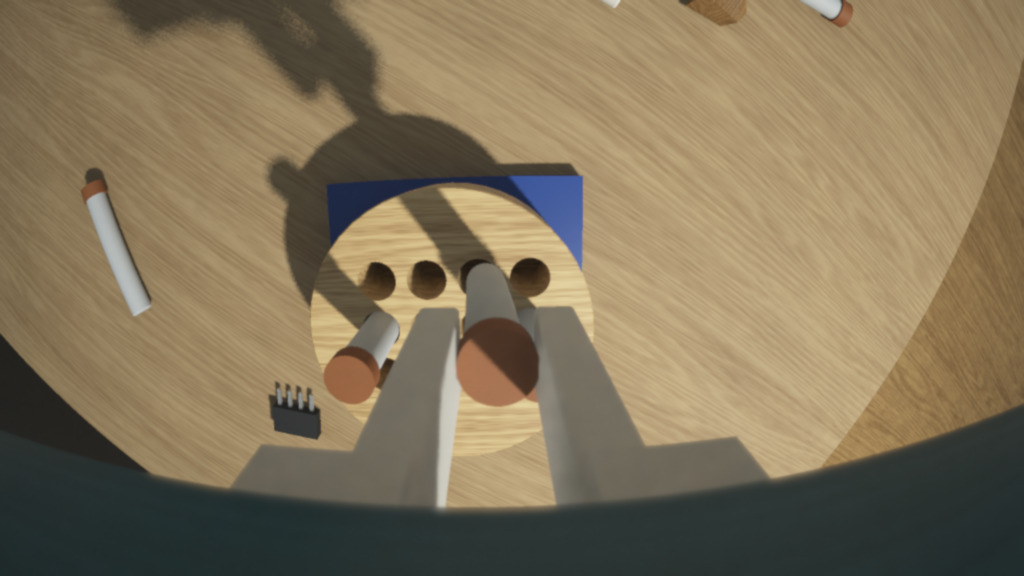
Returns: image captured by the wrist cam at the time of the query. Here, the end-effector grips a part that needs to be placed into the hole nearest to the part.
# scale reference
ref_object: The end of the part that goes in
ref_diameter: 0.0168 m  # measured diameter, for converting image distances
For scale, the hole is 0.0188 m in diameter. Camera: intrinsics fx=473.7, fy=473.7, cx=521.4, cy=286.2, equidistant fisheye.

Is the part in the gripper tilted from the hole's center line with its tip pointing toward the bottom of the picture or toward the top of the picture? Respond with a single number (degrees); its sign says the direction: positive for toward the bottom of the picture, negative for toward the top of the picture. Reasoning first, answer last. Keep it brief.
Tip at (485,281)
50 mm back along its center line: (490,312)
If it were straight, that would be at (482,317)
The difference has a component of 5.5 px toward the top of the picture
At about 2.82 px/mm, that's 5.5 / 2.82 = 2.0 mm
Its back end leans asin(2.0 / 50) = 2° that way, so its tip points toward the bottom of the picture
=> 2
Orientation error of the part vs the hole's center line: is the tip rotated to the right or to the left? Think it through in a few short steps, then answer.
Tip at (485,281)
50 mm back along its center line: (490,312)
If it were straight, that would be at (482,317)
The difference has a component of 7.4 px to the right
At about 2.96 px/mm, that's 7.4 / 2.96 = 2.5 mm
Its back end leans asin(2.5 / 50) = 3° that way, so its tip points to the left
=> Left
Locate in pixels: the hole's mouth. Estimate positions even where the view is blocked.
(478,278)
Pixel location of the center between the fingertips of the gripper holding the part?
(497,346)
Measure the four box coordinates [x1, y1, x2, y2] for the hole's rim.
[457, 258, 498, 298]
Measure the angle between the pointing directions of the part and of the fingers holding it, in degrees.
4
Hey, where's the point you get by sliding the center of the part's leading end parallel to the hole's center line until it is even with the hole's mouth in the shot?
(486,277)
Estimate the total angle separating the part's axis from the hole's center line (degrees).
4
